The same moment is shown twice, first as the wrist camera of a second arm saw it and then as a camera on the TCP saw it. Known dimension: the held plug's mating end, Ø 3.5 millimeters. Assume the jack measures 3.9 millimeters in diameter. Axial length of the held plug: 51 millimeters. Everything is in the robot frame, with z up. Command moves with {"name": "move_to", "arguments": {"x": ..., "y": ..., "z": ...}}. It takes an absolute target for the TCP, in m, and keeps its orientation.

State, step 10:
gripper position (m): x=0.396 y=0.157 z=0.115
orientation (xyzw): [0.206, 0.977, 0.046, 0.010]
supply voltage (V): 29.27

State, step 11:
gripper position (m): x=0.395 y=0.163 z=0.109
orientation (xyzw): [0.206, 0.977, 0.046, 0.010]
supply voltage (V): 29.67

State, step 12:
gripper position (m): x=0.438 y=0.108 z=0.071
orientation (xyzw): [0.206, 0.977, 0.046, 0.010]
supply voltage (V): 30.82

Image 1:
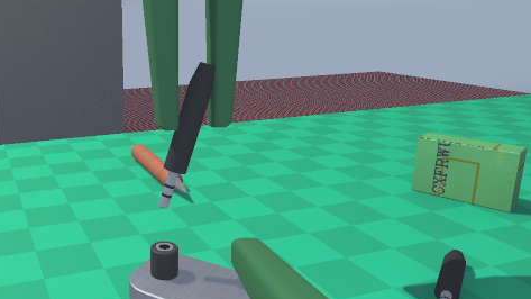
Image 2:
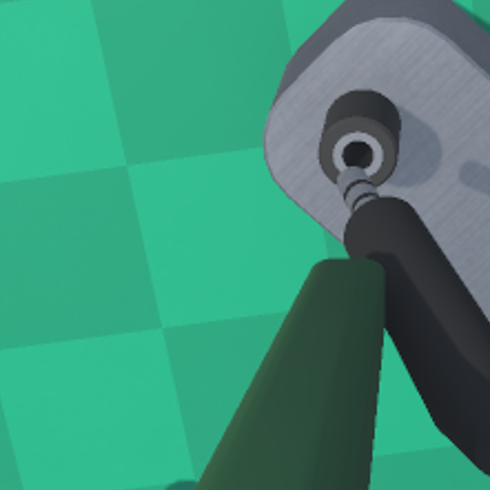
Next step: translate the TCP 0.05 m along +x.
{"name": "move_to", "arguments": {"x": 0.488, "y": 0.108, "z": 0.071}}
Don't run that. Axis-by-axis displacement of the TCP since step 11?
x=0.043 y=-0.055 z=-0.038
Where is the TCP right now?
x=0.438 y=0.108 z=0.071
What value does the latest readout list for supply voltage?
30.82 V
